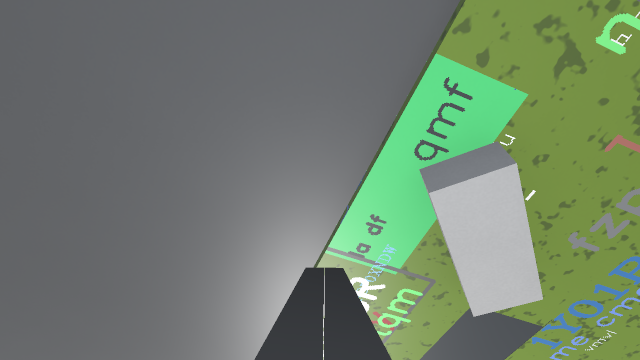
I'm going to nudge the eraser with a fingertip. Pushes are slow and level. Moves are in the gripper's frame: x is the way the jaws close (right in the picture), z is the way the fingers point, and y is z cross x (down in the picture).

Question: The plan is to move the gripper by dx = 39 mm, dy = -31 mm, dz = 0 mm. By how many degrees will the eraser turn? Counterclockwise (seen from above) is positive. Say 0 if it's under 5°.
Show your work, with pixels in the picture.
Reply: The push goes from (324, 280) to (466, 204).
In the picture, it goes mostly right.
The center of mass is at (484, 237).
The push's line passes above the center of mass.
Pushing right, above the center of mass, turns it clockwise.
Answer: -31
